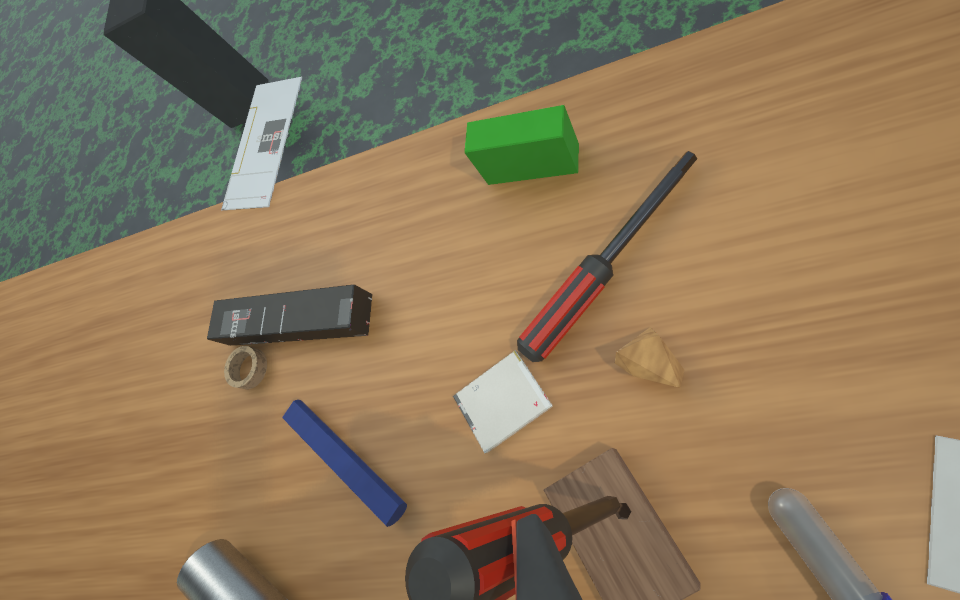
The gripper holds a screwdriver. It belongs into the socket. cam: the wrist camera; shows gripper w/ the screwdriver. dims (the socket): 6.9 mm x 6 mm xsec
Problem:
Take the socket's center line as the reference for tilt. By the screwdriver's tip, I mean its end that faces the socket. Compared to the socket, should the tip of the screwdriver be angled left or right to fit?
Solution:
Left.
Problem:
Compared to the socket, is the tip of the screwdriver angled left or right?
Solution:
Right.
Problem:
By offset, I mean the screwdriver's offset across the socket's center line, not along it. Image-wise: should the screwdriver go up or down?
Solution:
Down
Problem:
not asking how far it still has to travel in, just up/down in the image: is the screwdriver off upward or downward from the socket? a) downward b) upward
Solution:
b
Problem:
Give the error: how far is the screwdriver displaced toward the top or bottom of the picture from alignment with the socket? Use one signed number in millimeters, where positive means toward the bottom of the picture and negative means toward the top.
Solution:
-3.0 mm
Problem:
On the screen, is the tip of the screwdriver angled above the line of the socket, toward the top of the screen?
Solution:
Yes
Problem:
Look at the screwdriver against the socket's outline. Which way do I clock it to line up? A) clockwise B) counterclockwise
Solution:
B
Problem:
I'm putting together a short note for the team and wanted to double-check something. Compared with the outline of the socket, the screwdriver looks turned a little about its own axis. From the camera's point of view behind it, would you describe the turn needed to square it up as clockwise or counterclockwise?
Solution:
Counterclockwise
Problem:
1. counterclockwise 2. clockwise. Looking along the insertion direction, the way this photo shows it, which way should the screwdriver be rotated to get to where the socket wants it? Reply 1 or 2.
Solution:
1
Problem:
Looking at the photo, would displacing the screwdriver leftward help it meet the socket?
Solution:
No
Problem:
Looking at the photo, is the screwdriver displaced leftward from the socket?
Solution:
Yes
